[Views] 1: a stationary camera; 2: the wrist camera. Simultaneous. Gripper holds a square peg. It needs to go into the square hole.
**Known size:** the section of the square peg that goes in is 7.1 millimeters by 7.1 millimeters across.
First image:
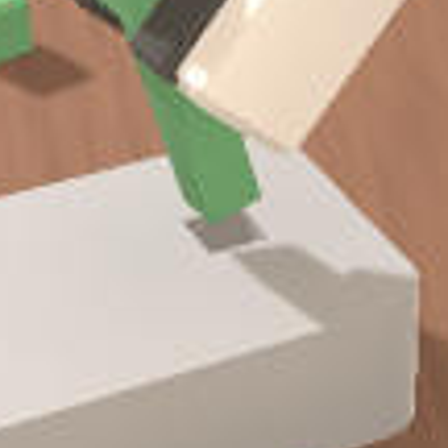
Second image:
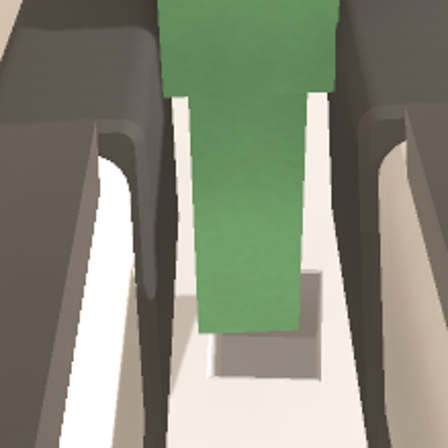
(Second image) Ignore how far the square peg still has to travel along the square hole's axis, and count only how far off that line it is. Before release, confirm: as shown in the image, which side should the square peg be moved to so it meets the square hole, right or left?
Right
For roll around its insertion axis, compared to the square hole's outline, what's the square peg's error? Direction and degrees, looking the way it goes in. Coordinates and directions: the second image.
Counterclockwise 5°
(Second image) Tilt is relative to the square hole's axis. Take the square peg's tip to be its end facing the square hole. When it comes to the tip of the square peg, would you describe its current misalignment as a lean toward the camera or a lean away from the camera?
Toward
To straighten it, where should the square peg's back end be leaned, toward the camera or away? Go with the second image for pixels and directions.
It should be leaned toward the camera.
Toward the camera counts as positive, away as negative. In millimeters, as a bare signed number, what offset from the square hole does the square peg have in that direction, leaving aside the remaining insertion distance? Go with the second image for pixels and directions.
-1.0
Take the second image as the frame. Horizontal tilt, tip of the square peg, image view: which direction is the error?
Left
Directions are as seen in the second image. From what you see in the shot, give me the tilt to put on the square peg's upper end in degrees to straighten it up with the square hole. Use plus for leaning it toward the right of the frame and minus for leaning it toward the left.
-2°
